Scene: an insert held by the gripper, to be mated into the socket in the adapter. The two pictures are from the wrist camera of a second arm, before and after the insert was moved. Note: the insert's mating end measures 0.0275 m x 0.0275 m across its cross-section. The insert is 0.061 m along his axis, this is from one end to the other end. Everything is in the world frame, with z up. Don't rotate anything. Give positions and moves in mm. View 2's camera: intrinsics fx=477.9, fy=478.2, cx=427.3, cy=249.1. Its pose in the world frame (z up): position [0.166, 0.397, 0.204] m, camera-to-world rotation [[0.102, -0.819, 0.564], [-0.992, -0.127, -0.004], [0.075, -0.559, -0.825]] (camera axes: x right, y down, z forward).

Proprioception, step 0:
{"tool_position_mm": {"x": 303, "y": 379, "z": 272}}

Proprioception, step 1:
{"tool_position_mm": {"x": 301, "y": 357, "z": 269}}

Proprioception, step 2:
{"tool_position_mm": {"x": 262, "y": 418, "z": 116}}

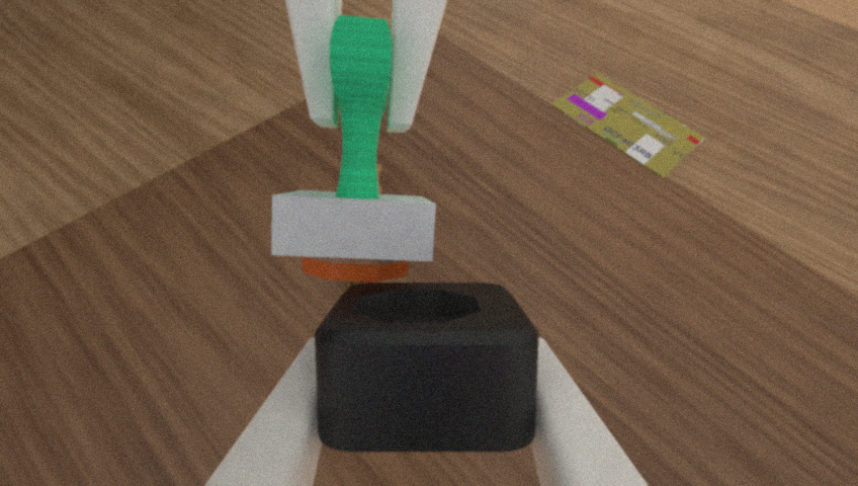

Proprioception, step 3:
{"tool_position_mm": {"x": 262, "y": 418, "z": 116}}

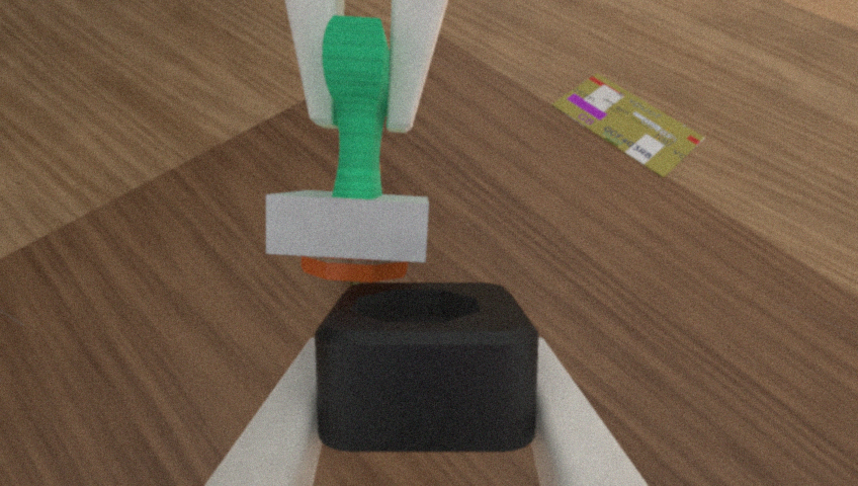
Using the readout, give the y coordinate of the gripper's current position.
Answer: 418
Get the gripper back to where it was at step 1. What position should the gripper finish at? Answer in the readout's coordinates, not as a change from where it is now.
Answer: {"x": 301, "y": 357, "z": 269}
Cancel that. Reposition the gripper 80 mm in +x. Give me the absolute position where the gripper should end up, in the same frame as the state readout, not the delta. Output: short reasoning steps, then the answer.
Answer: Now at {"x": 262, "y": 418, "z": 116}
Move by {"x": 80, "y": 0, "z": 0}
x: 262 + 80 = 342
y: 418 + 0 = 418
z: 116 + 0 = 116
=> {"x": 342, "y": 418, "z": 116}
